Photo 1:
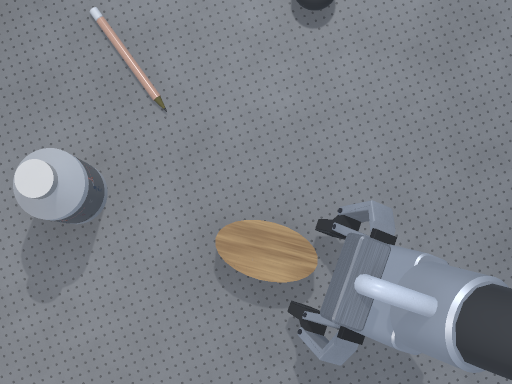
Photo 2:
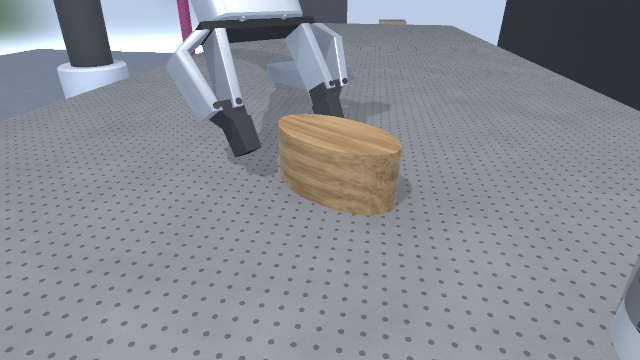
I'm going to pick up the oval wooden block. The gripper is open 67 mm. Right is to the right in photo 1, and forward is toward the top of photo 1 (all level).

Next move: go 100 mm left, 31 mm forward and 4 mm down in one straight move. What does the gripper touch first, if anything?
Nothing
